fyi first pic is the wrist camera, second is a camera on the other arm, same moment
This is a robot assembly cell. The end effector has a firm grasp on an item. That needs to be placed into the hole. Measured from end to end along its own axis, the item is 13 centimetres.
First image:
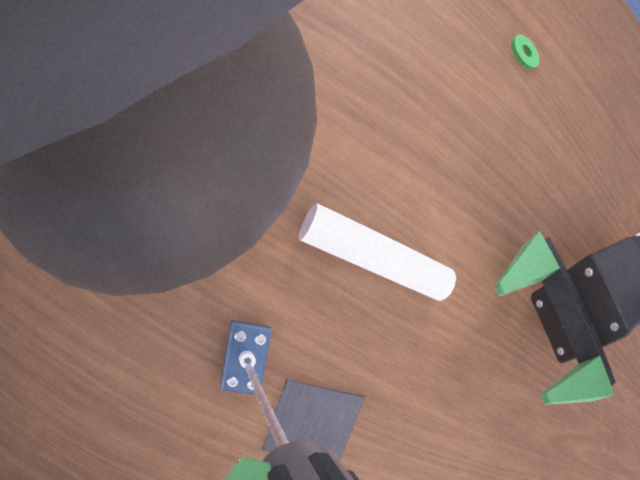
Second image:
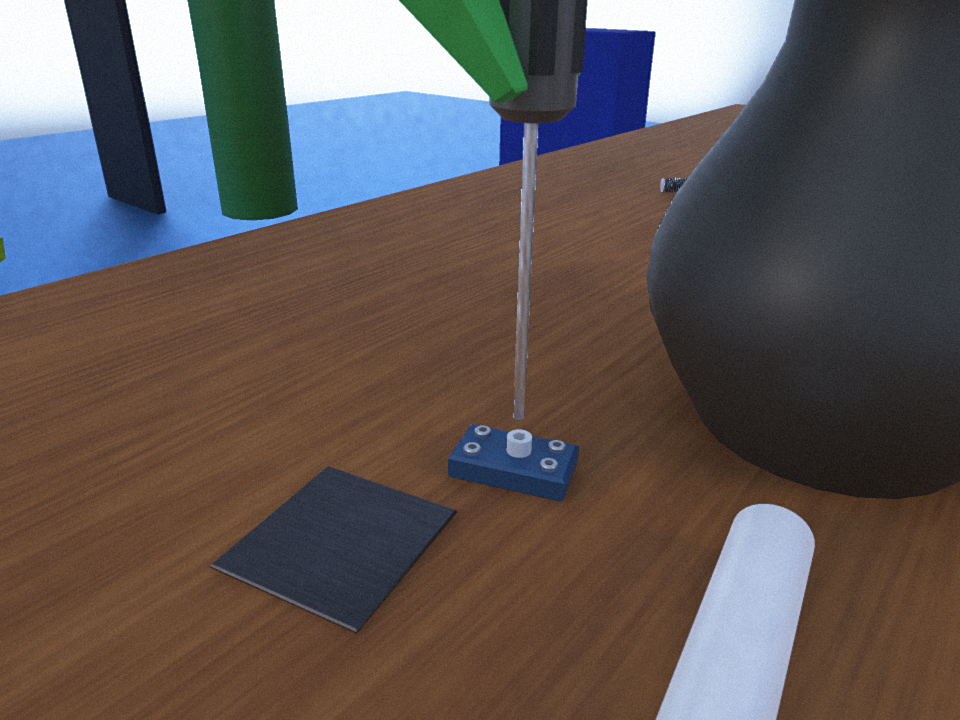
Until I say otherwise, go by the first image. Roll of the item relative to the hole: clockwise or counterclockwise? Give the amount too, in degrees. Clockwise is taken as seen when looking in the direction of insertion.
Unclear from this view: probably between 30° clockwise and 3° counterclockwise. I'd look again from closer, or from another side.
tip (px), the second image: [518, 417]
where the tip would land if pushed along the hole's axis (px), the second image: [517, 435]
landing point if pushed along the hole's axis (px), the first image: [247, 362]
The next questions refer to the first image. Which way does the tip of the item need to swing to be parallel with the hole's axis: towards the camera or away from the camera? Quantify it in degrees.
0°
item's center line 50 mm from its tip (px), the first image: [270, 417]
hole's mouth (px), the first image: [247, 361]
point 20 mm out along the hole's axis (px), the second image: [522, 373]
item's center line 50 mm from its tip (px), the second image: [526, 242]
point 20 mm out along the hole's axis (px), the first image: [253, 376]
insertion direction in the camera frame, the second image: [-0.02, 0.89, 0.46]
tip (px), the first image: [248, 366]
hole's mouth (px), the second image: [519, 436]
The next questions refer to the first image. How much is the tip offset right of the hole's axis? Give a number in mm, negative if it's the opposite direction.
-0.5
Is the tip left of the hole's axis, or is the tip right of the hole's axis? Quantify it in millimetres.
left, 0.5 mm
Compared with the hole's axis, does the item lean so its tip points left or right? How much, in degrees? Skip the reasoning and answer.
left, 1°
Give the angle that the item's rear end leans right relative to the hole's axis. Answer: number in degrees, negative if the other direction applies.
+1
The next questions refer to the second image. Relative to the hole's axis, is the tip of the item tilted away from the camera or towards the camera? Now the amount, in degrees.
away, 1°
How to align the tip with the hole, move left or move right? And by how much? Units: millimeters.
right, 0.5 mm
